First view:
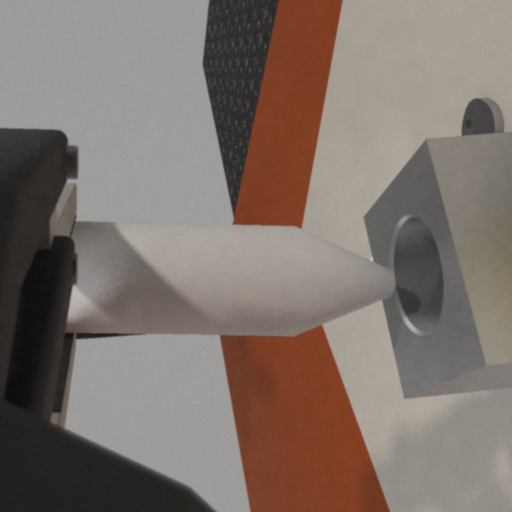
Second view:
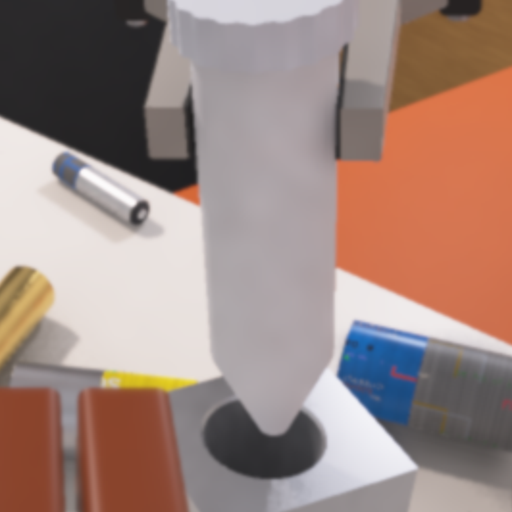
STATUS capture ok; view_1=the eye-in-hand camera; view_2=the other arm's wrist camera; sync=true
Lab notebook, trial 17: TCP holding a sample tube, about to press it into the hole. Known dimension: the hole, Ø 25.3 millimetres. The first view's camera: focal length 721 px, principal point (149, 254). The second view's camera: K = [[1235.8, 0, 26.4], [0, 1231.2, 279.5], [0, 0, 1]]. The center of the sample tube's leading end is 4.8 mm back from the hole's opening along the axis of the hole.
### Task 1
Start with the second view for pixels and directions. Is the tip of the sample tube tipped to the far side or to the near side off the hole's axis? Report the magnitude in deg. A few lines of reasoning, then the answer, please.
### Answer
If it were straight, the sample tube would be seen about 47° from end-on
It's seen about 45° from end-on
Its tail end leans 47 - 45 = 2° to the near side, so its tip points to the far side
=> far side, 2 degrees
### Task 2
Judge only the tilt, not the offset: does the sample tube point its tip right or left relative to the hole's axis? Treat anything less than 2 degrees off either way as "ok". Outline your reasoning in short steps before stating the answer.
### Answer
Tip at (273, 424)
50 mm back along its center line: (268, 233)
If it were straight, that would be at (297, 227)
The difference has a component of 28.2 px left
At about 5.51 px/mm, that's 28.2 / 5.51 = 5.1 mm
Its tail end leans asin(5.1 / 50) = 6° that way, so its tip points right
=> right
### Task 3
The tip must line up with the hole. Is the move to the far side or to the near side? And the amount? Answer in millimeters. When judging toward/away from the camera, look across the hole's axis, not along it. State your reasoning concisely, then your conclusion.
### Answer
The second view: tip at (273, 424), hole at (263, 434)
The first view: tip at (389, 282), hole at (414, 274)
Let g be the gap along the axis, d the offset away from the second view's camera, and s the offset to the right in the second view
s ≈ 1.9 mm
In the second view it looks 2.2 mm out along the axis: 0.73 g + 0.68 d = 2.2
In the first view it looks 5.3 mm out along the axis: 0.92 g - 0.38 d + 0.13 s = 5.3
Solving: g = 4.7 mm, d = -1.8 mm
=> far side, 1.8 mm
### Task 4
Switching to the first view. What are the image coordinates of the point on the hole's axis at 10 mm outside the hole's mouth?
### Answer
(370, 279)
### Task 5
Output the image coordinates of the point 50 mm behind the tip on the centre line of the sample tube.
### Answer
(165, 278)
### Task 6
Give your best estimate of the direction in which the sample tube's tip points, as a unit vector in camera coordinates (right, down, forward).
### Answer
[1.00, 0.02, 0.05]
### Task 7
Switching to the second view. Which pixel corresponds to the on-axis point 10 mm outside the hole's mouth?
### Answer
(267, 399)
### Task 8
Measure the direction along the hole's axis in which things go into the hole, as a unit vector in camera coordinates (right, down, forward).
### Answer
[0.03, 0.80, 0.59]
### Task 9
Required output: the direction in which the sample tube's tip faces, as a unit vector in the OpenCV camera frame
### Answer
[0.14, 0.78, 0.61]
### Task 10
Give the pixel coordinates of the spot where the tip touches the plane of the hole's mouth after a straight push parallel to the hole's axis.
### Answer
(271, 441)
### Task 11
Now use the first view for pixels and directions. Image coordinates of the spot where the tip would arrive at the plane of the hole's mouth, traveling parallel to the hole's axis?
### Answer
(410, 280)
